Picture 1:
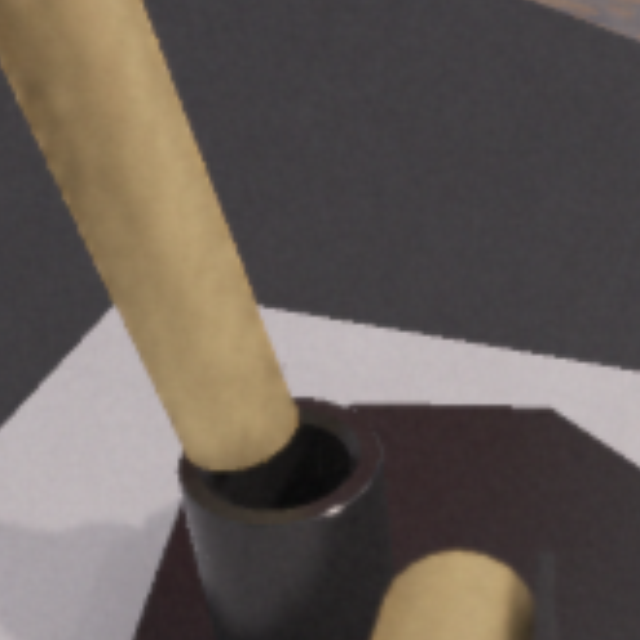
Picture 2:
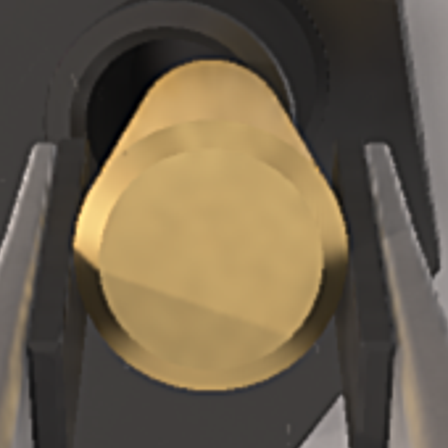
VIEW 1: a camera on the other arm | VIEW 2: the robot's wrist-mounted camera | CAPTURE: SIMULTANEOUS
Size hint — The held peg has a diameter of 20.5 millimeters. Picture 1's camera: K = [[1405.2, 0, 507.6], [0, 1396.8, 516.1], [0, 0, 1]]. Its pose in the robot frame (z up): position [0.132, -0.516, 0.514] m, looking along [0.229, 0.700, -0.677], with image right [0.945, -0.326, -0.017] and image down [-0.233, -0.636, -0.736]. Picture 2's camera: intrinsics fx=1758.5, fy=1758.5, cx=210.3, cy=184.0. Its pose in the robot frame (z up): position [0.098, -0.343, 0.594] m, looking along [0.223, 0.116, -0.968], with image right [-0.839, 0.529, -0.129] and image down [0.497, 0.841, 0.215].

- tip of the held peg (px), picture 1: (243, 436)
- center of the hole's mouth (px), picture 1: (279, 457)
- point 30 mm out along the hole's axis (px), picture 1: (256, 314)
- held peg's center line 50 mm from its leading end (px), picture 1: (141, 196)
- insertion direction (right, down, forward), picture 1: [0.02, 0.74, 0.68]
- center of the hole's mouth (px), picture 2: (168, 127)
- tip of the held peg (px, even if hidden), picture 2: (210, 134)
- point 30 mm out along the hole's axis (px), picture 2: (130, 172)
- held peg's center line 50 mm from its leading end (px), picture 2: (210, 173)
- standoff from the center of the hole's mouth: 3.4 mm
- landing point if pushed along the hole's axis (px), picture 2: (213, 130)
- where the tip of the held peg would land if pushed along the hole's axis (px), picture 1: (246, 451)

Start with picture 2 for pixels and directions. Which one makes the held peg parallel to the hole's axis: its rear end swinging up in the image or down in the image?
down

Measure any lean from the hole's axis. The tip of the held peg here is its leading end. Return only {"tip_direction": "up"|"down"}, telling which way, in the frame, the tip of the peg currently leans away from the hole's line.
{"tip_direction": "down"}

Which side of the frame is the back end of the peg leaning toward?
Right

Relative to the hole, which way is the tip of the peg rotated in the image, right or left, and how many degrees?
Left, 7.4 degrees

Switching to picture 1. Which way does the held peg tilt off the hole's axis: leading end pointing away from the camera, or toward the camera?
away

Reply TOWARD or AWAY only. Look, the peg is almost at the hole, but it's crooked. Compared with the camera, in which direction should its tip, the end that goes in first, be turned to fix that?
TOWARD

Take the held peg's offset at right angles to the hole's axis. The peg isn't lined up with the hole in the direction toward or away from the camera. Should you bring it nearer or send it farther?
Nearer
